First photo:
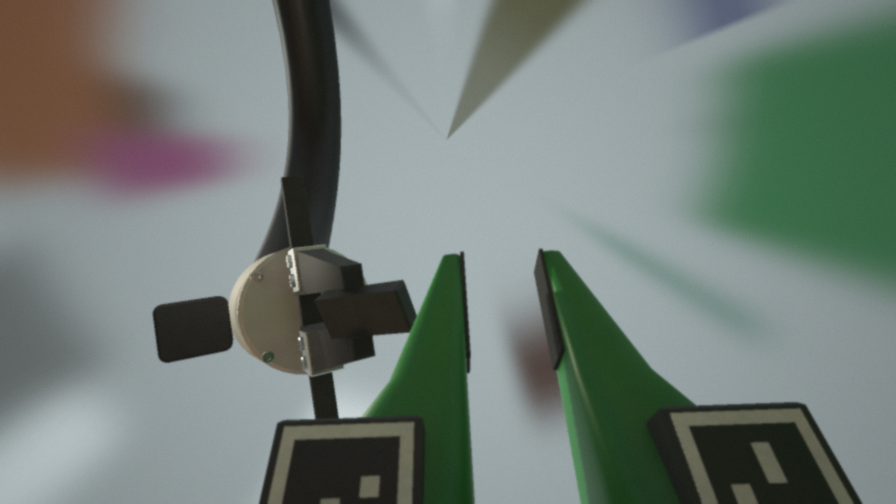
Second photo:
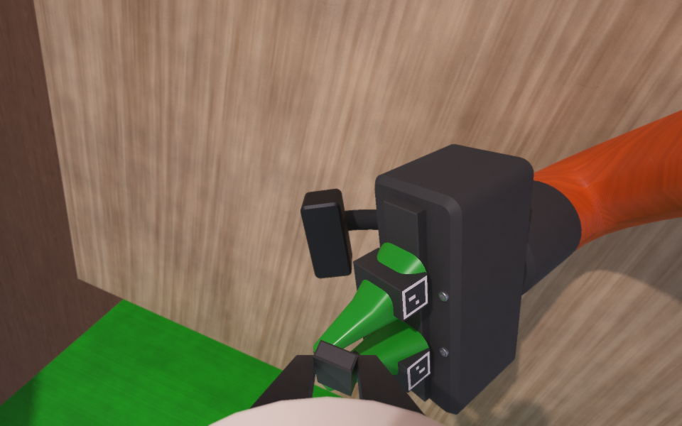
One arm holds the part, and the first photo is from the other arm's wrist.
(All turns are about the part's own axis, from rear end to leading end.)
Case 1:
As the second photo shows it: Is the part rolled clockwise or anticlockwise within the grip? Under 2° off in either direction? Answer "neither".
Clockwise
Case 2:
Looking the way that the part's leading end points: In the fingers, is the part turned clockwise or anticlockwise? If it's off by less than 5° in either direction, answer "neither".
Clockwise
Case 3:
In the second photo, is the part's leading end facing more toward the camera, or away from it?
Away
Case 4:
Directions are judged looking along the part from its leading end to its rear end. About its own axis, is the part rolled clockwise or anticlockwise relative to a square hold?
Anticlockwise
